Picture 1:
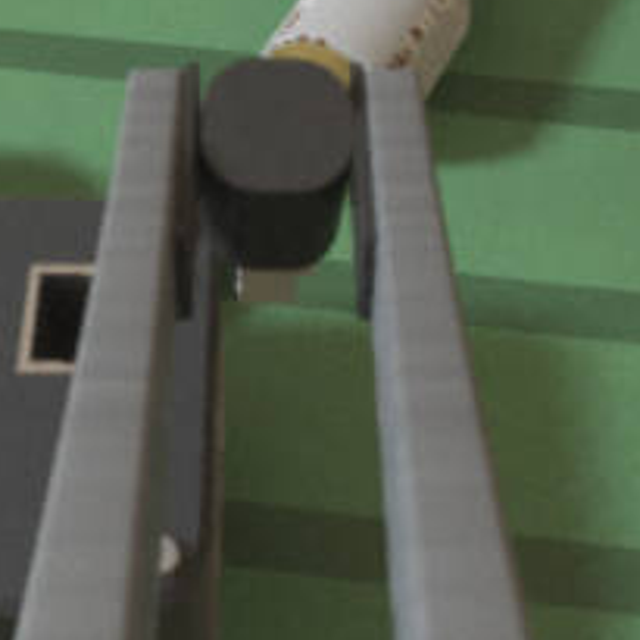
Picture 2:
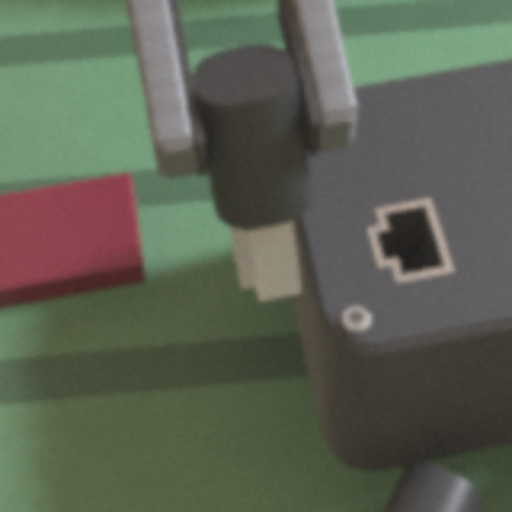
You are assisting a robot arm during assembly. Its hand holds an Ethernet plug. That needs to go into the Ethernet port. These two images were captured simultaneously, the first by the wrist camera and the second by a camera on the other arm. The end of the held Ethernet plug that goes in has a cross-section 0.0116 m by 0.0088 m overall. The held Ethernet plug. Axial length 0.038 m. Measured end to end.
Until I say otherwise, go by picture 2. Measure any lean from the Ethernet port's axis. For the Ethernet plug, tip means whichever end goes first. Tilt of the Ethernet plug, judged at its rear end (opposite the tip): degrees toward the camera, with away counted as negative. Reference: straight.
-14°
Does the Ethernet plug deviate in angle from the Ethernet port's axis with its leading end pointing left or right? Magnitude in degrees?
right, 4°
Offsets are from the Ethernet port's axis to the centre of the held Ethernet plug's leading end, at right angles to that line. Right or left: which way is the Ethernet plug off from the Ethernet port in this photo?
It's off to the left.
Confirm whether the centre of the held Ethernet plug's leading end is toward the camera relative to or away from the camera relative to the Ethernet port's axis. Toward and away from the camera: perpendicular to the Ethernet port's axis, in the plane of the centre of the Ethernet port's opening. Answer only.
toward
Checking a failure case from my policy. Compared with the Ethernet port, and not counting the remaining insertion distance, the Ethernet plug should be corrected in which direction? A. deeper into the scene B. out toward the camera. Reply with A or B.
A
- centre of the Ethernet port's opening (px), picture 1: x=64, y=317
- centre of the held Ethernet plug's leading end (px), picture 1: x=266, y=255
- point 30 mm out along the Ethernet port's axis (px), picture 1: x=37, y=161
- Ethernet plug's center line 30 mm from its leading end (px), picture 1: x=274, y=156
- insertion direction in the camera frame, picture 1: [-0.01, 0.67, 0.74]
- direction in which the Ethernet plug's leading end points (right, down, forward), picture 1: [-0.03, 0.45, 0.89]
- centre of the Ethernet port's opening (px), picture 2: x=414, y=239
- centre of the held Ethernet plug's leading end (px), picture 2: x=274, y=272
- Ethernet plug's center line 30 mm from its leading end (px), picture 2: x=250, y=119
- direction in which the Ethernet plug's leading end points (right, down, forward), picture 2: [0.11, 0.84, 0.54]
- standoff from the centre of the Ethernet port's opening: 6.0 mm
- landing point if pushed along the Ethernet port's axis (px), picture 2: x=276, y=292
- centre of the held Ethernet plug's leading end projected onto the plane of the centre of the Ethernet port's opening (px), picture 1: x=266, y=284
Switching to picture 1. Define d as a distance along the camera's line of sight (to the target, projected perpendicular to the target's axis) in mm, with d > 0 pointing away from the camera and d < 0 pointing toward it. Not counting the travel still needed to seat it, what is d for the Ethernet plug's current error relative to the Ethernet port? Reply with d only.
2.0
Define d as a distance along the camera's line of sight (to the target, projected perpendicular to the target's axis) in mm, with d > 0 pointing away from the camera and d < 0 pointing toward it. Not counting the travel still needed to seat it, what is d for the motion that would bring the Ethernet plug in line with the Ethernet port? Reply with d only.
-2.0
